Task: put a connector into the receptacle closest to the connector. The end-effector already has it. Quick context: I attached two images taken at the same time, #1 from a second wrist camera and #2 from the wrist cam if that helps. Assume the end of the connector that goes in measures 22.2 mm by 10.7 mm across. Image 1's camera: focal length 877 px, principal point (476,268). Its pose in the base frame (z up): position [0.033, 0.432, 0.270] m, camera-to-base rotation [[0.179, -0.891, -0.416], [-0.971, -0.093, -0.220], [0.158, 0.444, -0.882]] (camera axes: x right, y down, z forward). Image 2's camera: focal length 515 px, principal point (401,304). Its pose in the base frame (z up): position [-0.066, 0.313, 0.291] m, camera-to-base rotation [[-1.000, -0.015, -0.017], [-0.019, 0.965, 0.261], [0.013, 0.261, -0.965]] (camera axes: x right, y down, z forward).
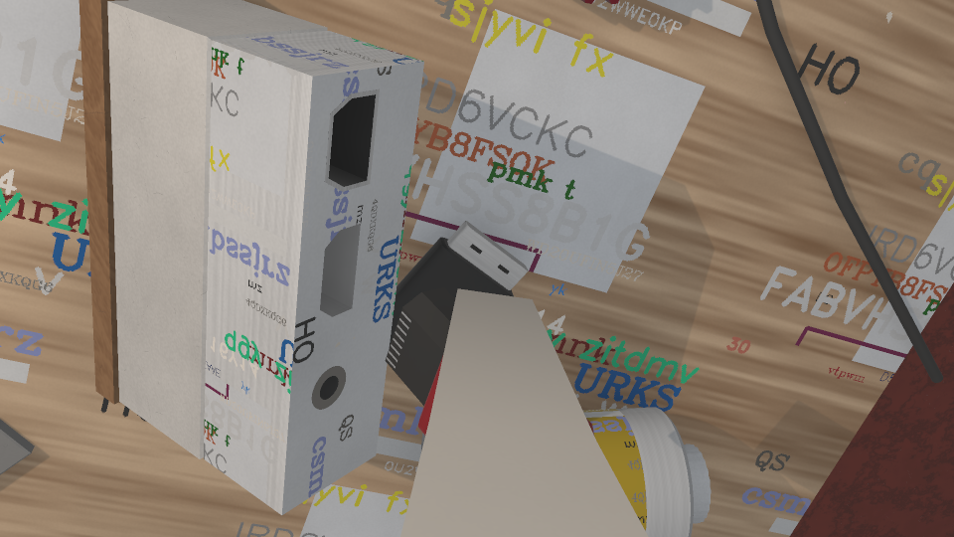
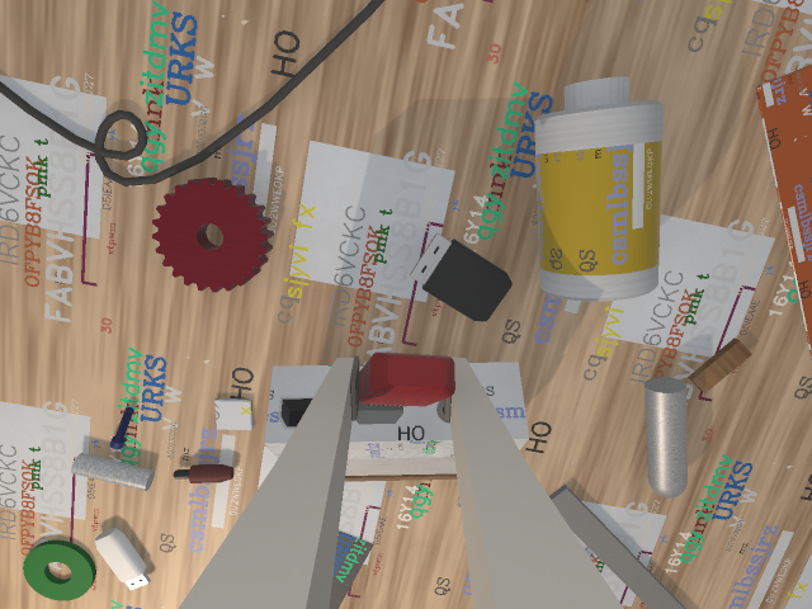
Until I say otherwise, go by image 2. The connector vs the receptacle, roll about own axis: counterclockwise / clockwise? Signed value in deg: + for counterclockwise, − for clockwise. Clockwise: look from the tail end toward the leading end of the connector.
-1.1

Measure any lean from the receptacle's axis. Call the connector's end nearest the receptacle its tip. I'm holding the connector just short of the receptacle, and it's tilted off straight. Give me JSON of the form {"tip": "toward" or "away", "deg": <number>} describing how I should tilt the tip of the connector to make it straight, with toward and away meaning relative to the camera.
{"tip": "toward", "deg": 14.1}

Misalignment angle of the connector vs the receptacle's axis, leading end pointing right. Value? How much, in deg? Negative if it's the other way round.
-9.9

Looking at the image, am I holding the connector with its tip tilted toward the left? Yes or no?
Yes
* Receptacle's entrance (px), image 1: (339,273)
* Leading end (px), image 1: (411,329)
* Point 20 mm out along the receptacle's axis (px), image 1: (403,305)
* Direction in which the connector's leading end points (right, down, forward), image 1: [-0.60, -0.58, 0.55]
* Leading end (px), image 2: (387,392)
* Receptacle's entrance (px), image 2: (377,411)
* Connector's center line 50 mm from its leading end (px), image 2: (414,373)
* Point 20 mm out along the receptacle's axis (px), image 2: (375,396)
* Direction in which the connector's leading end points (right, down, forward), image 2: [-0.20, 0.28, 0.94]
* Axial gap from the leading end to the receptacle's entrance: 22.9 mm
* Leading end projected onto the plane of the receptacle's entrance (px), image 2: (388,410)
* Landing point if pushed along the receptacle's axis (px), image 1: (339,291)
